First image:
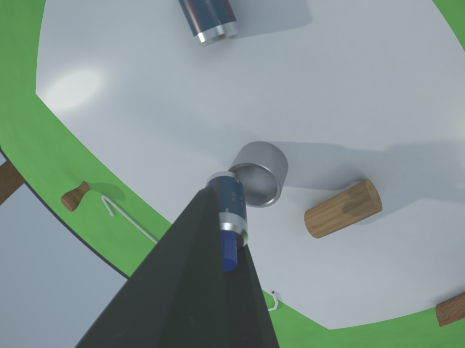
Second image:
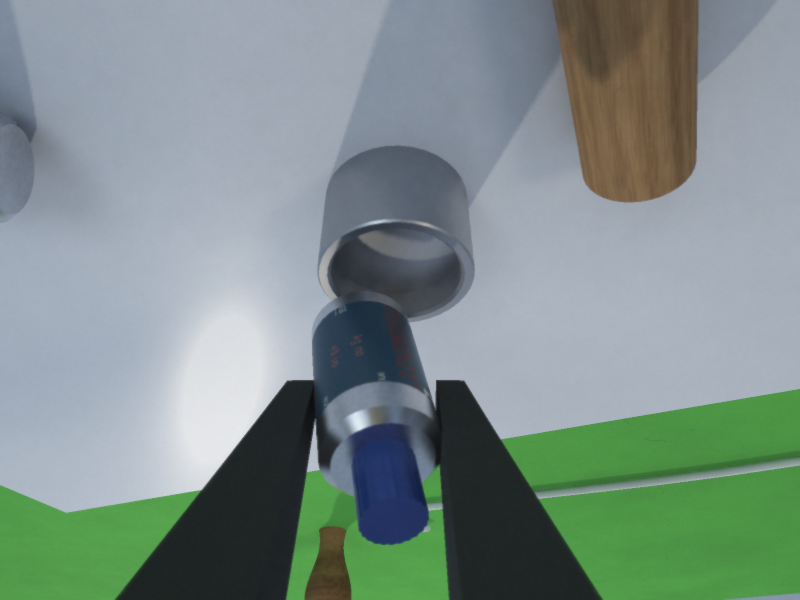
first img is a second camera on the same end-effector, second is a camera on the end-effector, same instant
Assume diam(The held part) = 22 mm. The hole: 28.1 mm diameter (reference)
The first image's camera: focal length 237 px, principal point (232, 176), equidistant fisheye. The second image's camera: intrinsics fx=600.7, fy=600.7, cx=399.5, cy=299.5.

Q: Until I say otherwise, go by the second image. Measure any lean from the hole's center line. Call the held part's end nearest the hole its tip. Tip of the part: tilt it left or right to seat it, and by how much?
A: Right by 8°

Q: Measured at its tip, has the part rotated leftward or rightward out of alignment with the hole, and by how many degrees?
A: Leftward, 8°

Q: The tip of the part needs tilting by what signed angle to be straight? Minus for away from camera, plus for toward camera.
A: +20°

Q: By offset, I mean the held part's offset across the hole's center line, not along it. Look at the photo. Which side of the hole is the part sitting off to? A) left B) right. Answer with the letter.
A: A

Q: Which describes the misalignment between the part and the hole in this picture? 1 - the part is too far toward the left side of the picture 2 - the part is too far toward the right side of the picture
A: 1

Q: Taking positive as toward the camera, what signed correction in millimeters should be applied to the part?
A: +12.9 mm

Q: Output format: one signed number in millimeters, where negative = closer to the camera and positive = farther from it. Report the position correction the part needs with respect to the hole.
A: -12.9

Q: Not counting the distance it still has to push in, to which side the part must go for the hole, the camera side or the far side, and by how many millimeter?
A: To the camera side, 12.9 mm.
